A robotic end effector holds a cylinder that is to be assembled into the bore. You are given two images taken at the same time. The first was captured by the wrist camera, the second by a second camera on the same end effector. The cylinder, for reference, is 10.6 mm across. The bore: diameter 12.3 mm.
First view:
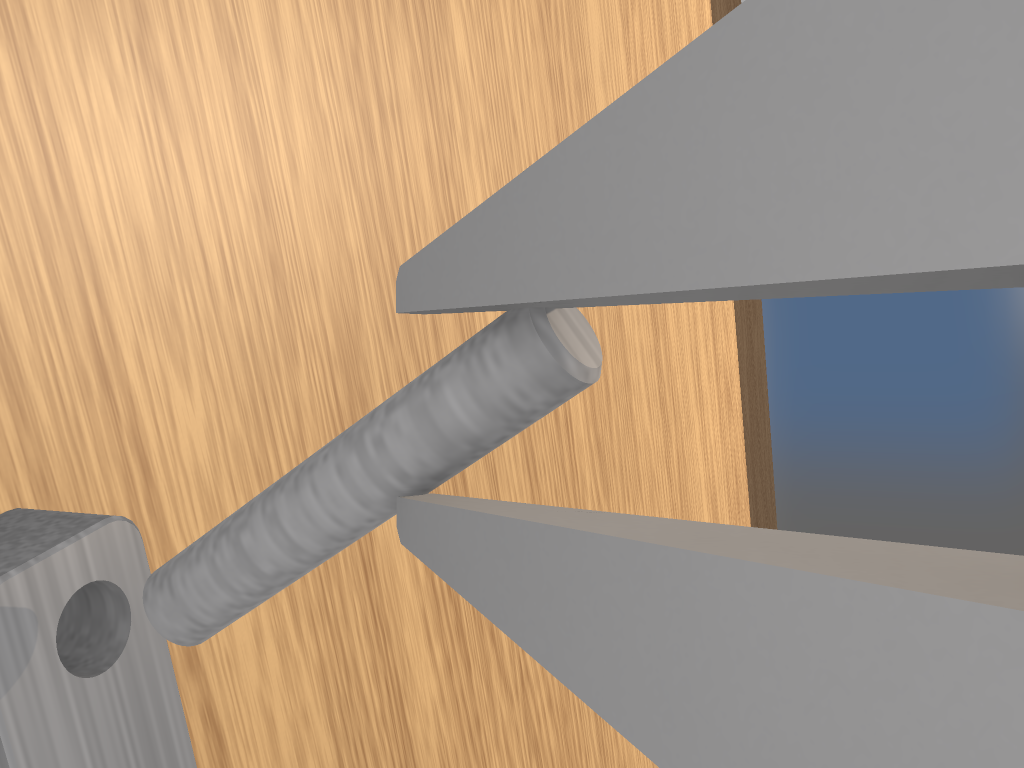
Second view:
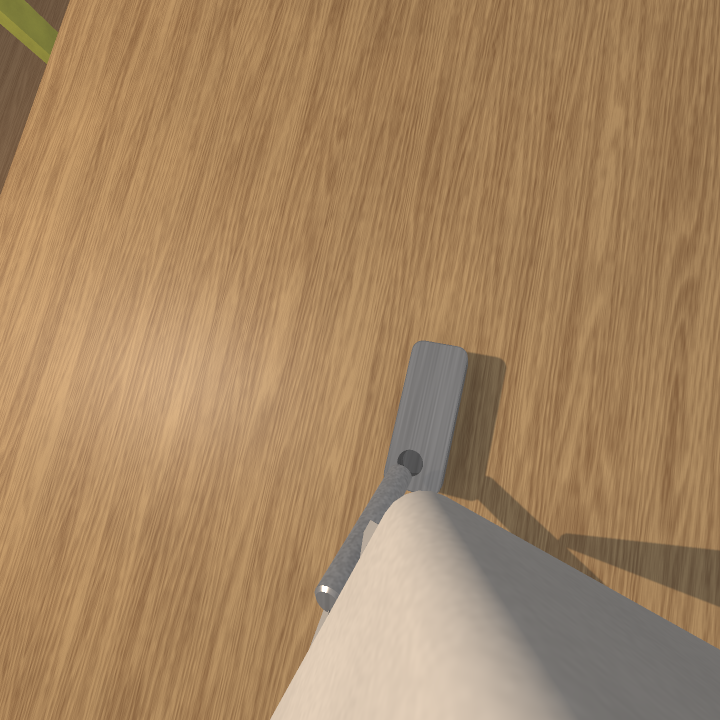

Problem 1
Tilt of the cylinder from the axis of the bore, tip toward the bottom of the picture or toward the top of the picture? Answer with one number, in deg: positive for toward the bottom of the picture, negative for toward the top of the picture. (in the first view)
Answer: 28

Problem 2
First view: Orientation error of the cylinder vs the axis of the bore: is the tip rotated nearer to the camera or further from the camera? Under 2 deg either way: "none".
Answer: Further

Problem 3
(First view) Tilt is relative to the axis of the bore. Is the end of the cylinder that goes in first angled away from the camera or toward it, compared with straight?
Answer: away

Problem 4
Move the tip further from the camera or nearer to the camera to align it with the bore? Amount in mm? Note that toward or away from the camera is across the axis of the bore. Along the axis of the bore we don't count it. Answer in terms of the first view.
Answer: Further, 1.3 mm

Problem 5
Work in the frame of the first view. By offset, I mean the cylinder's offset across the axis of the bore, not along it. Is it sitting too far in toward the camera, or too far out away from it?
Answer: Too far in toward the camera

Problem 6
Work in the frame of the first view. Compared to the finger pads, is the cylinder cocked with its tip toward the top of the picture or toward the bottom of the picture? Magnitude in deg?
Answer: Down, 31 deg

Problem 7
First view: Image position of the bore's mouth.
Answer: (95, 628)

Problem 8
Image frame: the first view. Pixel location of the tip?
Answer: (175, 608)

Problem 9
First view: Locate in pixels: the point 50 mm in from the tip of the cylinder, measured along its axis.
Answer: (466, 405)

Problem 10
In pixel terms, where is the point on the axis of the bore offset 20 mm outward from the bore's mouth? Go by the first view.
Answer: (217, 646)

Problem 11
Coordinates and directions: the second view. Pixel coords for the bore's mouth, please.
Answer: (410, 463)

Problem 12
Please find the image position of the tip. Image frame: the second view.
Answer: (400, 473)

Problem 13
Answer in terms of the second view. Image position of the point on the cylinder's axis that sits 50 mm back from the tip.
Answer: (350, 564)

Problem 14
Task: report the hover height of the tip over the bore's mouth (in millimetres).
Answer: 13.7 mm

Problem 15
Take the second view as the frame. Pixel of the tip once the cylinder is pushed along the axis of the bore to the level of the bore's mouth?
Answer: (406, 470)

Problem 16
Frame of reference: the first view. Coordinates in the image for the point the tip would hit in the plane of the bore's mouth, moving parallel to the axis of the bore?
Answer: (94, 598)
